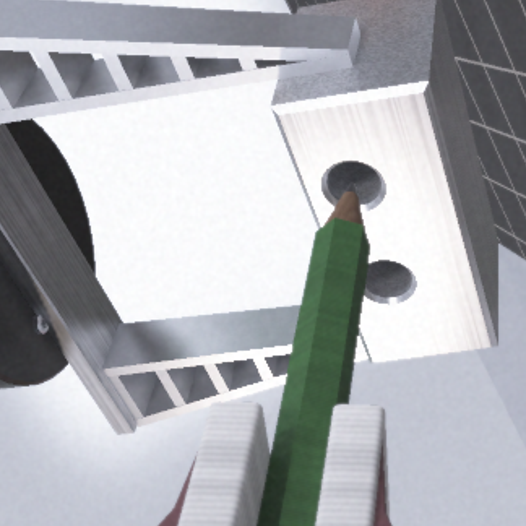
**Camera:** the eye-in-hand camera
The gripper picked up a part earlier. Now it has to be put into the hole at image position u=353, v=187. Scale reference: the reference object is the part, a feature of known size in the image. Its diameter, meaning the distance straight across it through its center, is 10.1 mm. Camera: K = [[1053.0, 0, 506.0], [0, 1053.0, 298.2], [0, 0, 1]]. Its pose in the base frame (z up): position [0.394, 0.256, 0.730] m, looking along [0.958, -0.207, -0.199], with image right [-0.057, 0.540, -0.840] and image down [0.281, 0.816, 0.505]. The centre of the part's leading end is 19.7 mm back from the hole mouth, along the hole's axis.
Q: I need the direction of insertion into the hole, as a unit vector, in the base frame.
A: [0.51, -0.71, -0.49]

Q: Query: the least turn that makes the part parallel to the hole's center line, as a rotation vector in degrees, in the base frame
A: [0, -1, 1]

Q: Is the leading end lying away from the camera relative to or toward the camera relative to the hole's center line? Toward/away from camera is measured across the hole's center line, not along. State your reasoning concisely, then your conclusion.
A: Leading end at (352, 184), hole at (353, 187)
Gap along the axis ≈ 19.7 mm
Pushed straight in, it lands at (362, 125)
Its miss has a component of 62.0 px toward the camera
Scale that way ≈ 3.91 px/mm
Offset = 62.0 / 3.91 = 15.9 mm
So: Toward

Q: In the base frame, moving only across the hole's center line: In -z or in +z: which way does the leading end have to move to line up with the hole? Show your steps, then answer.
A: Move right ≈ 0.3 mm, along [0.14, 0.62, -0.77]
Move away from the camera ≈ 15.8 mm, along [0.85, 0.32, 0.42]
z: 0.3 × -0.77 + 15.8 × 0.42 = 6.4 mm
So: +z

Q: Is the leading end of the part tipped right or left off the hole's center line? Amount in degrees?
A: 0°

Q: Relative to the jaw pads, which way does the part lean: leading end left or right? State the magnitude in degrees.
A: 0°
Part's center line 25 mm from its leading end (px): (337, 275)
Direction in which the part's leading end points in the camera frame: [0.00, -0.70, 0.72]
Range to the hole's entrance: 22.7 cm
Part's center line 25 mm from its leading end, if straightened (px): (337, 273)
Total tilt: 1°
